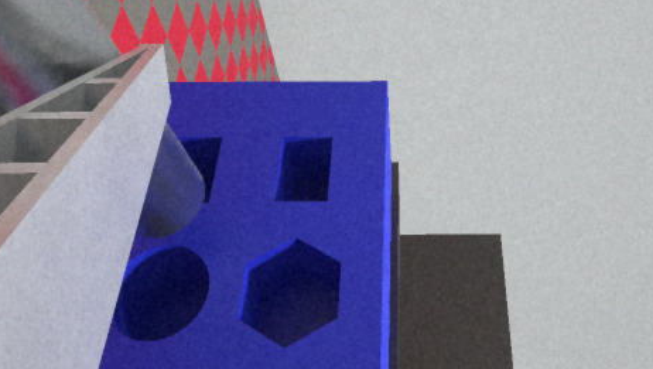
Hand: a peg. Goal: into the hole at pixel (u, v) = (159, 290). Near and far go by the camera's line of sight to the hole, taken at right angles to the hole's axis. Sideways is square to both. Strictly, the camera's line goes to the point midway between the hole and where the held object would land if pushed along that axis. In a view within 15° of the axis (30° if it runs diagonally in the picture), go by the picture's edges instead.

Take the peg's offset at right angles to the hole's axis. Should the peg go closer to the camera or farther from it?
Closer
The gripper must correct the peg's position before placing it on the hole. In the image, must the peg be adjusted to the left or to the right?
To the left
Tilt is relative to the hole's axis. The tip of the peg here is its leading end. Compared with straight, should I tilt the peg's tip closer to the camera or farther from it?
Closer to the camera.
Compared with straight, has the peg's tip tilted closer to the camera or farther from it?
Farther from the camera.
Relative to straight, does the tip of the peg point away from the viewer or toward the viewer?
away
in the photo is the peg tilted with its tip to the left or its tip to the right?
right
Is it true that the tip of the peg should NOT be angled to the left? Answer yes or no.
no
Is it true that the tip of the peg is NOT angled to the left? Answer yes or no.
yes
